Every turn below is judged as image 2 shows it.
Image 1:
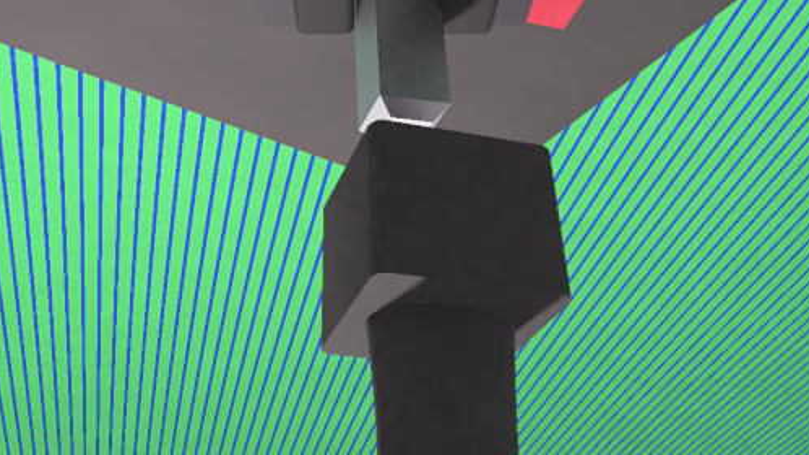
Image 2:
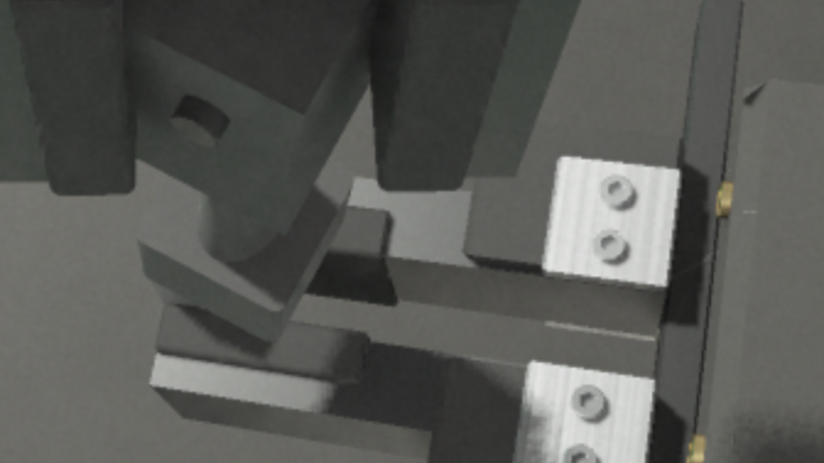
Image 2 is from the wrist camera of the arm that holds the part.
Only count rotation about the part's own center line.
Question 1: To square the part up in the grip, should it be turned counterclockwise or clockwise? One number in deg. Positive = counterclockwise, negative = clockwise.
29

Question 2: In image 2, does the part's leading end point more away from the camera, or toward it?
away

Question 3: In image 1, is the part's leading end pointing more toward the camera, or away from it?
away

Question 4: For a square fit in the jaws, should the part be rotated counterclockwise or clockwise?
counterclockwise
